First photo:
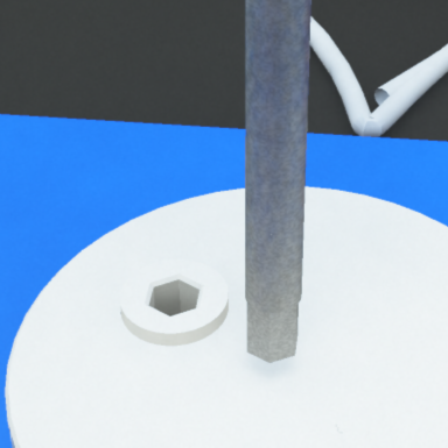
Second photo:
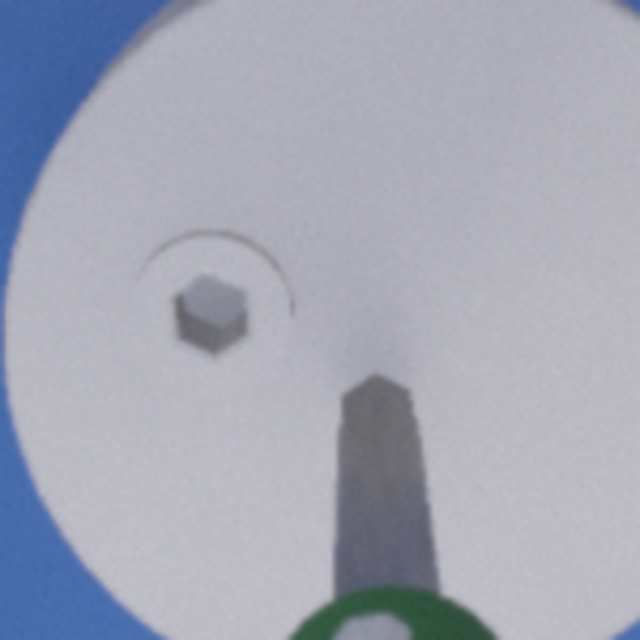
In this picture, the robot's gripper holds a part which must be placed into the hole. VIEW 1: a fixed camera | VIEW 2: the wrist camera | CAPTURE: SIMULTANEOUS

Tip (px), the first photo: x=272, y=347
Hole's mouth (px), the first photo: x=174, y=294
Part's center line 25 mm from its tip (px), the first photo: x=274, y=210
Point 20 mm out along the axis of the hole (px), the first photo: x=168, y=197
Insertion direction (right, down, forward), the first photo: [-0.06, 0.81, 0.59]
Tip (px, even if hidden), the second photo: x=377, y=410
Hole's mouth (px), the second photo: x=210, y=318
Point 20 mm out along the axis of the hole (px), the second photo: x=196, y=384
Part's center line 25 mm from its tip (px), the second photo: x=381, y=481
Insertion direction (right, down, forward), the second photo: [0.04, -0.50, 0.86]
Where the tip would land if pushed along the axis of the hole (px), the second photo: x=377, y=407
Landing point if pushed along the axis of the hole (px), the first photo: x=272, y=352
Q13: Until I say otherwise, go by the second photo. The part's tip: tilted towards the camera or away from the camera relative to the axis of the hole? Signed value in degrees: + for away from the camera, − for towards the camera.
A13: 5.6
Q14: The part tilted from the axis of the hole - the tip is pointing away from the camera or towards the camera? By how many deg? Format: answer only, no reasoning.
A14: 5.6° away
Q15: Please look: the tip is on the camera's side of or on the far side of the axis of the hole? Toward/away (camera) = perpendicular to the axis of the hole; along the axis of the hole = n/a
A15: Far side
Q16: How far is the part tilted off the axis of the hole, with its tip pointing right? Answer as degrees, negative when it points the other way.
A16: 0.9
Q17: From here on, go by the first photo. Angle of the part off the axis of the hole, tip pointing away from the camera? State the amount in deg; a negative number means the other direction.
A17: -5.6
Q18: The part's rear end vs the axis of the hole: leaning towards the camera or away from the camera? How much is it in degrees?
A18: 5.6° away
